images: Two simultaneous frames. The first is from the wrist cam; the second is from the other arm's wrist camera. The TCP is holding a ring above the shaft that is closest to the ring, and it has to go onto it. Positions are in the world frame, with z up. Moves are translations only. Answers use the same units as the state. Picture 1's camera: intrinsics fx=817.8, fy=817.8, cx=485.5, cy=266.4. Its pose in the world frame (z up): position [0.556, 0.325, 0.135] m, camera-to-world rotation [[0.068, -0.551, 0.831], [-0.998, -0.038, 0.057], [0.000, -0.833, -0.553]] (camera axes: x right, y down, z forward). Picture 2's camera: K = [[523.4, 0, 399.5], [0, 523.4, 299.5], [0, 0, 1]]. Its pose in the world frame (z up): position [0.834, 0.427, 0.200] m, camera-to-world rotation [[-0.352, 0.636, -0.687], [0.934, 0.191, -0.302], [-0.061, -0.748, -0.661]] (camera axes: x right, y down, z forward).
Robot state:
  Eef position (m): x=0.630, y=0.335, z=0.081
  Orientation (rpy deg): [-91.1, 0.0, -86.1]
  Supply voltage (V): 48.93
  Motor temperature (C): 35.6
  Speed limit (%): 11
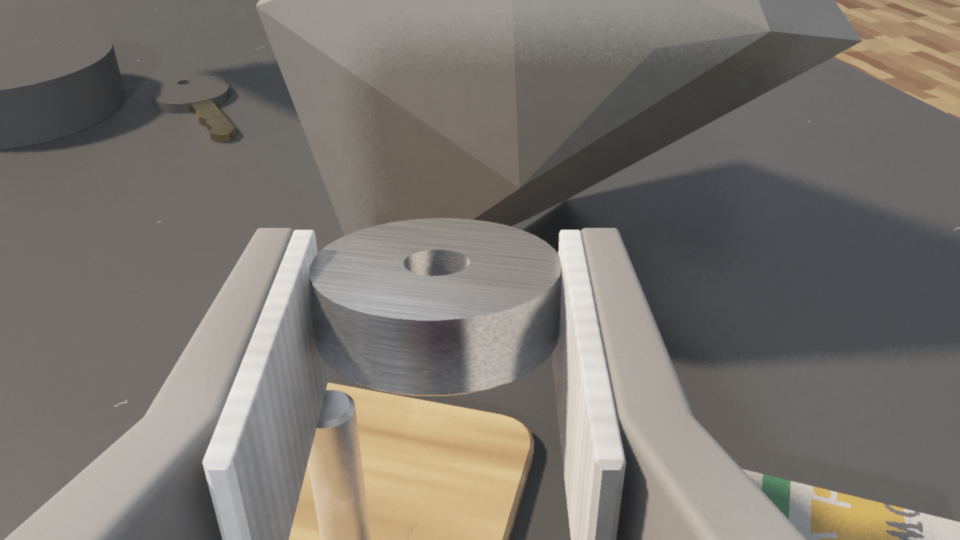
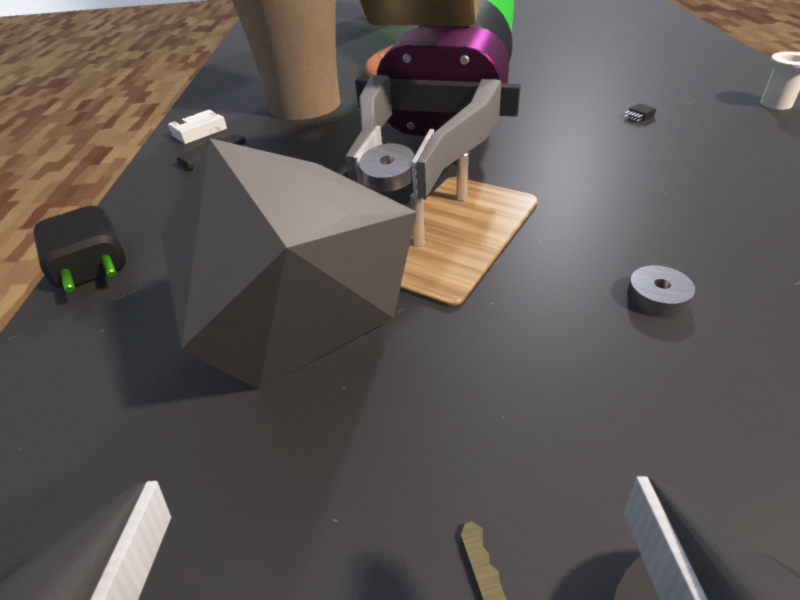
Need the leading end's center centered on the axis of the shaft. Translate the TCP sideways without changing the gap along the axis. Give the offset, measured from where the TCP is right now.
x=-0.002, y=0.013, z=0.000
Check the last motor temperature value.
35.6 C
